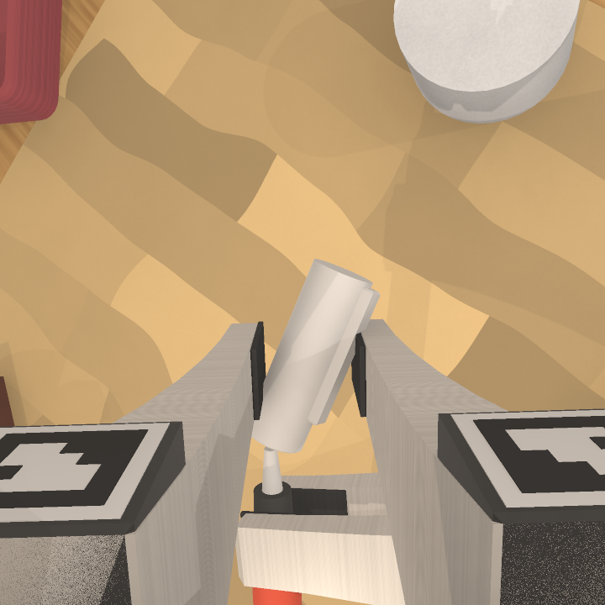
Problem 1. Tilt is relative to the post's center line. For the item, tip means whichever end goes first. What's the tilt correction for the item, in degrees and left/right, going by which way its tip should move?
24° right
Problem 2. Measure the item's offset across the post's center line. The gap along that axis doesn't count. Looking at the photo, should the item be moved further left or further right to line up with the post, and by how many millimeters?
Further left, 0.9 mm
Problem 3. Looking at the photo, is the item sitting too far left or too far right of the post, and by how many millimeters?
Too far right, 0.9 mm
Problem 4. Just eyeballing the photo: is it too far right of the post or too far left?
It's too far right.
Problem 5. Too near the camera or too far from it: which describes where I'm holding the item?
Too near the camera.
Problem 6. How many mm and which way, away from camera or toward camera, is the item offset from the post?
6.2 mm toward the camera.
